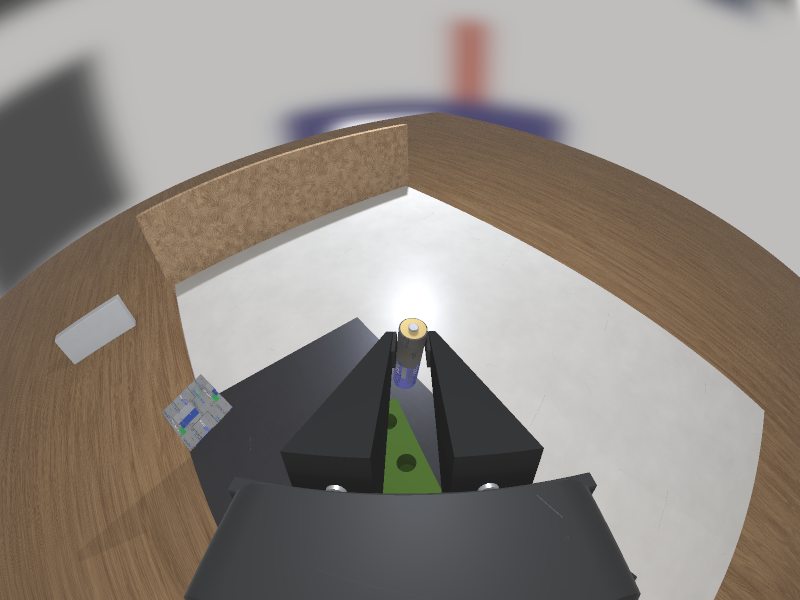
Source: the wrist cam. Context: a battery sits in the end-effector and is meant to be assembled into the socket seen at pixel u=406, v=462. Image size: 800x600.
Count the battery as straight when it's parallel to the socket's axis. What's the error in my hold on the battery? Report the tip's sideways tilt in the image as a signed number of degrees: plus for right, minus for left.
-6.1°
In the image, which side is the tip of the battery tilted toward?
Left
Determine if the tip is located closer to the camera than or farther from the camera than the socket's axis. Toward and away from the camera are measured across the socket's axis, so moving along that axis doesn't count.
farther
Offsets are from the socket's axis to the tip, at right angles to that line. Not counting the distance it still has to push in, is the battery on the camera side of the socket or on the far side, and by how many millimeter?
On the far side, 31.6 mm.
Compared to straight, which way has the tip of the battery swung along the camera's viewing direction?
Away from the camera
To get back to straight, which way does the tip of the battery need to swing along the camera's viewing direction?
Toward the camera
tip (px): (404, 379)
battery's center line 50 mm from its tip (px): (413, 328)
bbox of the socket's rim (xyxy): [396, 453, 416, 472]
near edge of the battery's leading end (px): (405, 389)
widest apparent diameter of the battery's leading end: 23 px
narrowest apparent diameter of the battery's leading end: 20 px
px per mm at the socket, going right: 1.3
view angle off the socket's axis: 17.6°
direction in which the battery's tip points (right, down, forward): [-0.07, 0.69, 0.72]
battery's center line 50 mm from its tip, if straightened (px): (402, 324)
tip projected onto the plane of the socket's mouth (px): (406, 425)
